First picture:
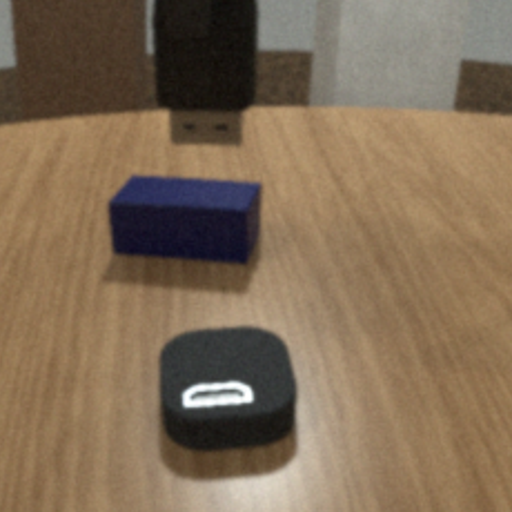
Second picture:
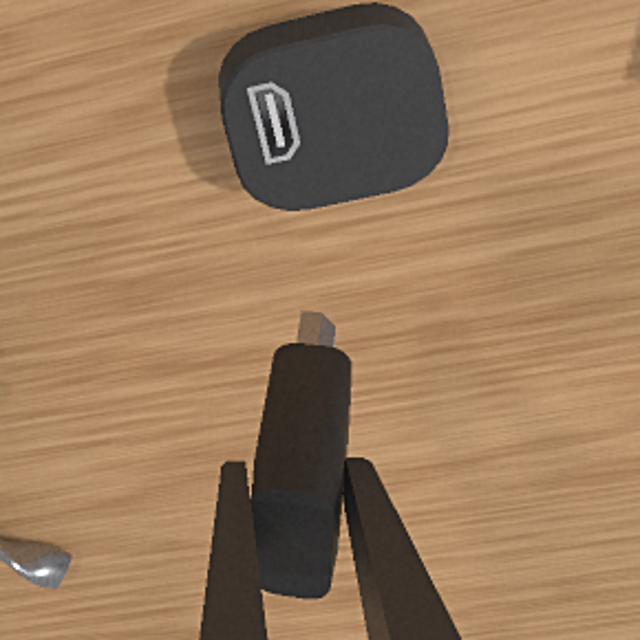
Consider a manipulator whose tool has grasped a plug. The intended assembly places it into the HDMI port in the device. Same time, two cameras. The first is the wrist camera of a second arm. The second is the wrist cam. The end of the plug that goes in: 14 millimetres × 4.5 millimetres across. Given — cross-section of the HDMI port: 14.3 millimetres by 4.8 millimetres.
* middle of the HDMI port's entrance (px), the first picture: [217, 394]
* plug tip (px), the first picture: [207, 140]
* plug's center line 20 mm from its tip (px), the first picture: [205, 49]
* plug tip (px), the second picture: [317, 352]
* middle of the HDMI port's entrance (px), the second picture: [275, 122]
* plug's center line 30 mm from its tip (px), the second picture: [294, 524]
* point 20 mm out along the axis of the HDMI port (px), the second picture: [285, 180]
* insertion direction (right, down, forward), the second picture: [0.06, -0.52, 0.85]
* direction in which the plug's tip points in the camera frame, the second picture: [0.25, -0.52, 0.82]
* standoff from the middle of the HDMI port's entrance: 65.3 mm
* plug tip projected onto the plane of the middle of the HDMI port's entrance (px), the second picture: [277, 119]
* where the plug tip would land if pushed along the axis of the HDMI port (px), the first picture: [214, 393]
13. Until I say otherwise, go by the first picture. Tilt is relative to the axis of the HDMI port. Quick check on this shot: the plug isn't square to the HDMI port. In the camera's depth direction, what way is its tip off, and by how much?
Away from the camera, 11.1°
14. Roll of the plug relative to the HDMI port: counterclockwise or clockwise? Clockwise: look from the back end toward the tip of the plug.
clockwise
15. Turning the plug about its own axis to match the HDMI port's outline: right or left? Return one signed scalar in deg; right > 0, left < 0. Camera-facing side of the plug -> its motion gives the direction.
12.3
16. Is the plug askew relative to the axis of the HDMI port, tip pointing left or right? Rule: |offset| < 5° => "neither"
neither
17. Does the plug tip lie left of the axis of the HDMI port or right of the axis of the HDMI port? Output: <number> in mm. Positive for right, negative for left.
-0.6
